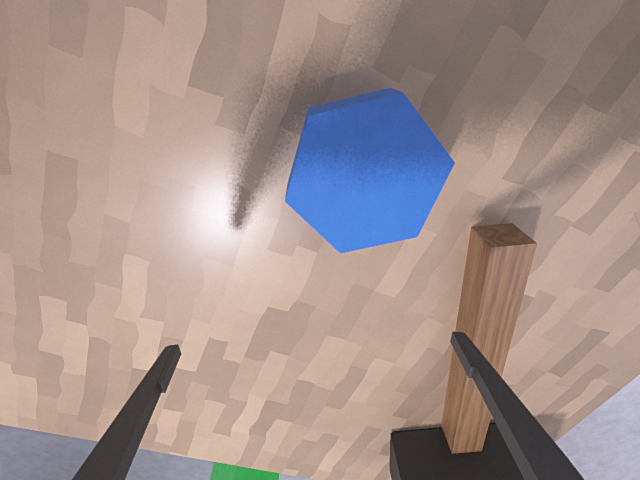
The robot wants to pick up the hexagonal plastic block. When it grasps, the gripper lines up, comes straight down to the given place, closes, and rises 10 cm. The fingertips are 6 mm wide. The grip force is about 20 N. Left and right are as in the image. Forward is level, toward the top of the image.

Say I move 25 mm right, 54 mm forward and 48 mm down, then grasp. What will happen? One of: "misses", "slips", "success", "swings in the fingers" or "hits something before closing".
success
